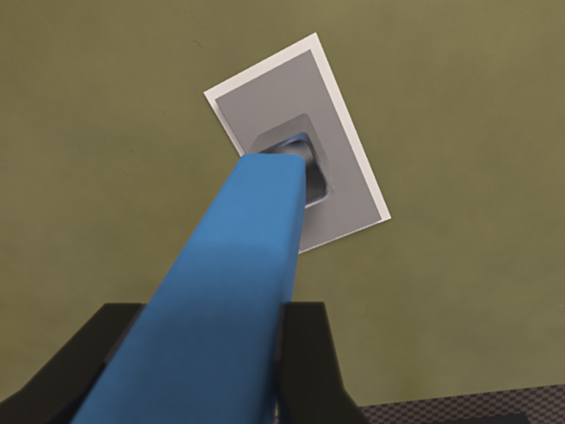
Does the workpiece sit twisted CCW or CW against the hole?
It sits twisted 25.0° CW.
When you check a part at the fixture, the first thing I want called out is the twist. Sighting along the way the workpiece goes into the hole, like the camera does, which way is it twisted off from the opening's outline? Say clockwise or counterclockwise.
clockwise
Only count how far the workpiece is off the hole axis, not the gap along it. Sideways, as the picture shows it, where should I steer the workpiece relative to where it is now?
Further right
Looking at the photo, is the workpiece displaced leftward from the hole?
Yes
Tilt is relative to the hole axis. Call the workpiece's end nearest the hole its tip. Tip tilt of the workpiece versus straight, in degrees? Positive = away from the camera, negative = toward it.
-7.5°
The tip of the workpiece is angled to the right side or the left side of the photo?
It is angled to the right side.
